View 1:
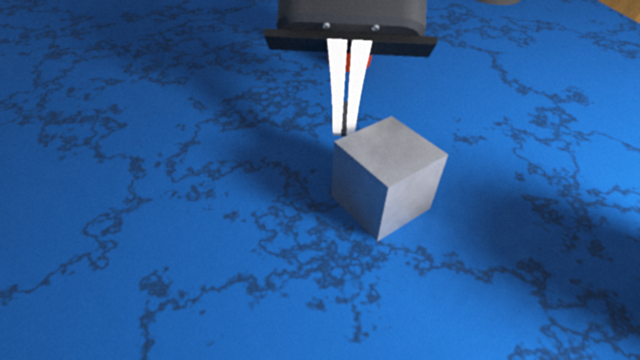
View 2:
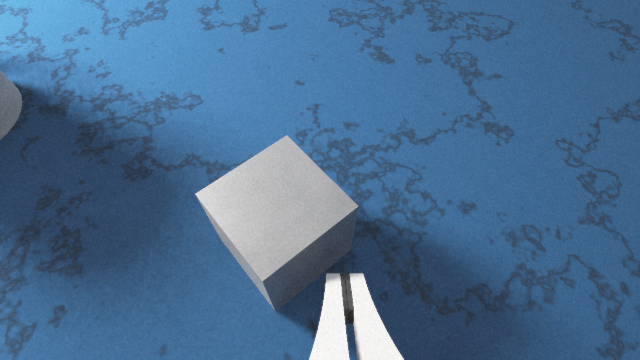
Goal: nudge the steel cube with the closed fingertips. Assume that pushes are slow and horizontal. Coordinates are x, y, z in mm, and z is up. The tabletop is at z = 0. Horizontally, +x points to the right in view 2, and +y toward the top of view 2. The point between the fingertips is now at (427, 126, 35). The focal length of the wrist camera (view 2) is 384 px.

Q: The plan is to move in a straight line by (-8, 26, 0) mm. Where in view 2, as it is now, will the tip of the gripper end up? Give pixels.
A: (324, 224)

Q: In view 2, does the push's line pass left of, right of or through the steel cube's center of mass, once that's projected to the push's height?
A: Right of it

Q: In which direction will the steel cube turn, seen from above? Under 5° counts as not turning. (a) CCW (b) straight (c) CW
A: a

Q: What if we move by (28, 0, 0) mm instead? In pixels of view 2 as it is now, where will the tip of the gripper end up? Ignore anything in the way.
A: (409, 279)

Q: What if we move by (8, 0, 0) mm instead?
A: (364, 279)

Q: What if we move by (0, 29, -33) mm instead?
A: (339, 244)
